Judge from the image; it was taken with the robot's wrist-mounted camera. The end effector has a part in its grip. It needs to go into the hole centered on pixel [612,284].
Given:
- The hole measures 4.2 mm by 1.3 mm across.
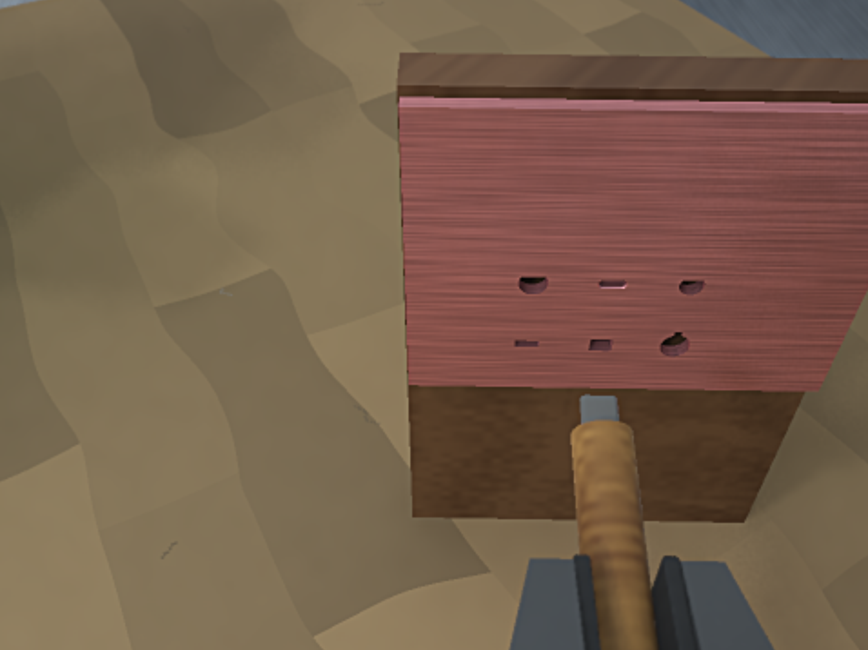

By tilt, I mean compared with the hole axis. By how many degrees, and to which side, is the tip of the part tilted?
2° to the right
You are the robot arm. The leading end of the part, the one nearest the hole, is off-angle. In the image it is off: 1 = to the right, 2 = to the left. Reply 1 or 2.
1
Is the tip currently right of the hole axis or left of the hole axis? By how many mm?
4 mm left
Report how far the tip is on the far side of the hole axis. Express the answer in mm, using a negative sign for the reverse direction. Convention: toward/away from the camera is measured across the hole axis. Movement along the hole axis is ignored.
-22
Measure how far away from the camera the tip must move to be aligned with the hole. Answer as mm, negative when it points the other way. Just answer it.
22
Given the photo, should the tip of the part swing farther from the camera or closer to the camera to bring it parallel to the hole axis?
Farther
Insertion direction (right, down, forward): [0.02, -0.73, 0.68]
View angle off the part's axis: 57 degrees
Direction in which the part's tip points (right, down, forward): [0.02, -0.82, 0.58]
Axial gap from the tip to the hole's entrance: 41 mm
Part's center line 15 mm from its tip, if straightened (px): [614, 517]
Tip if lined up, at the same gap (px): [650, 507]
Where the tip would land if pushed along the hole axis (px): [567, 173]
